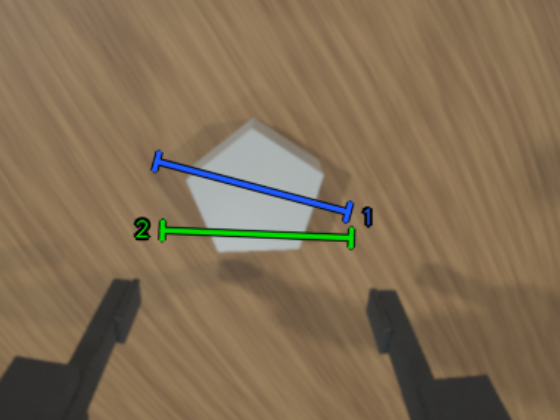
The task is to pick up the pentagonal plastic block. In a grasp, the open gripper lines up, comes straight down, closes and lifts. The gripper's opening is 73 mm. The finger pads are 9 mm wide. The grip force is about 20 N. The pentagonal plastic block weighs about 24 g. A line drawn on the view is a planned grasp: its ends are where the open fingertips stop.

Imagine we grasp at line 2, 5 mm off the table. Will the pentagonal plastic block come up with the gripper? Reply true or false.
true
